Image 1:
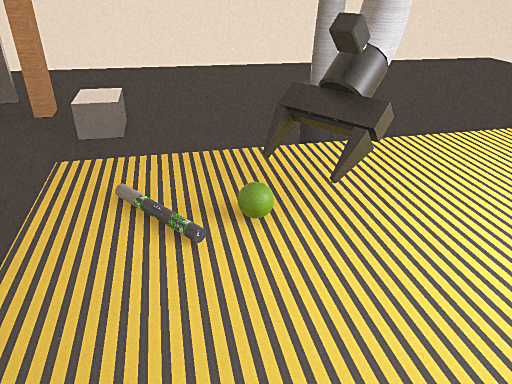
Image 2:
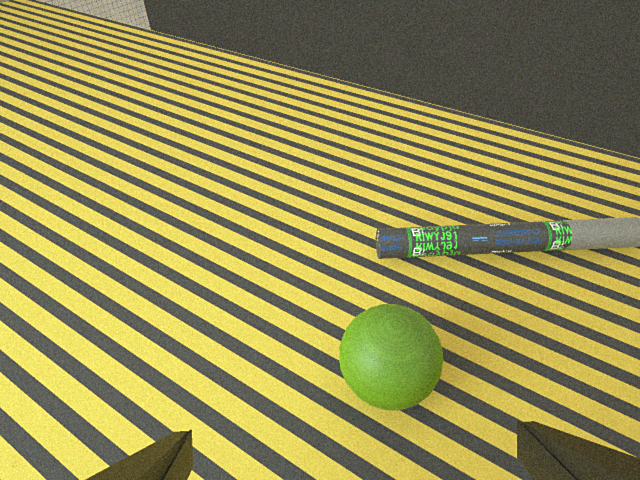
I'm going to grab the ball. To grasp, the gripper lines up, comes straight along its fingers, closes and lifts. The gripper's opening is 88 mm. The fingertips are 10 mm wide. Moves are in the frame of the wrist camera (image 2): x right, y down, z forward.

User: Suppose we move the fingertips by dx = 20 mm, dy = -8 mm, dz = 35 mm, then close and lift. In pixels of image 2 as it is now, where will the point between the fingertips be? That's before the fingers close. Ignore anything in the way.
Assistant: [404, 375]

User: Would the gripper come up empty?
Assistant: Yes

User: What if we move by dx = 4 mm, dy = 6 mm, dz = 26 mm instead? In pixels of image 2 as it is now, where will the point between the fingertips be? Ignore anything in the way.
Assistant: [362, 427]

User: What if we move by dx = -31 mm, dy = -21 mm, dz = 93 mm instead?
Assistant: [274, 310]

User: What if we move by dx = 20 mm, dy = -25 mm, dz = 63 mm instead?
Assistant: [392, 312]

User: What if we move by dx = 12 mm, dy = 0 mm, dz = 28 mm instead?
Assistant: [385, 405]

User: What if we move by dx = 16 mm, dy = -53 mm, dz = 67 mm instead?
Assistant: [380, 244]
